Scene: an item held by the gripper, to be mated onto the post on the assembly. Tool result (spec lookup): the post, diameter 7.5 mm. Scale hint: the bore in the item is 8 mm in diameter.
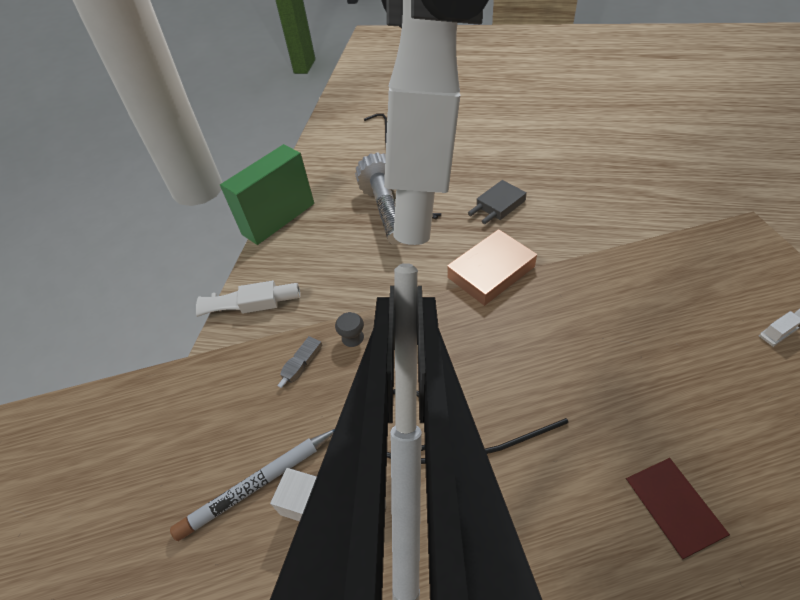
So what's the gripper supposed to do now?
Swing the item's back end 4.1° left and 13.1° farther from the camera, pivoting on its leading end. Move the item 1.8 mm left and 7.9 mm closer to the camera. Then slide it straight on.
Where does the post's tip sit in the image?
(406, 265)
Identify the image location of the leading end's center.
(411, 236)
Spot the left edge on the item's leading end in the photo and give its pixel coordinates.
(393, 235)
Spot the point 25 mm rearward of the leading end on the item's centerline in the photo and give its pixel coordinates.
(418, 162)
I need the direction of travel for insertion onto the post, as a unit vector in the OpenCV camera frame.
[0.00, 0.93, 0.37]
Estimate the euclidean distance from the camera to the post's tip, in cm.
16.0 cm
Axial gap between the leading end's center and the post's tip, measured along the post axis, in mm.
7.3 mm
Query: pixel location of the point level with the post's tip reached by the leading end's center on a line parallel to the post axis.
(411, 258)
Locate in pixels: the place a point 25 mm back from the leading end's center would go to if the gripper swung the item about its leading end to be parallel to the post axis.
(412, 157)
